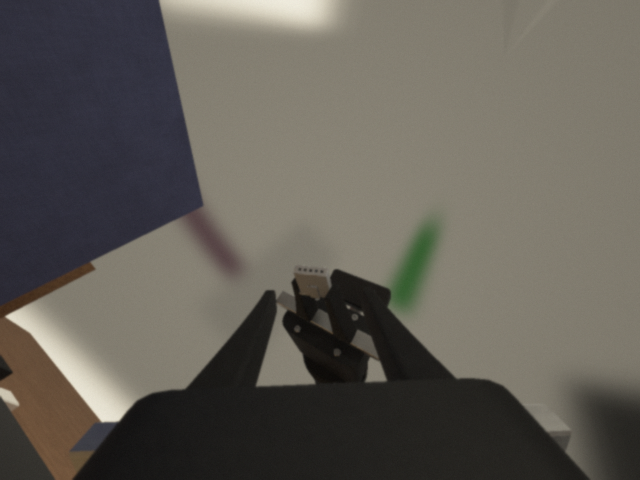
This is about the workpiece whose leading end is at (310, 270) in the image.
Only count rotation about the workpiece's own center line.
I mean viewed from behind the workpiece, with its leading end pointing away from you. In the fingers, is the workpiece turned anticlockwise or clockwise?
clockwise
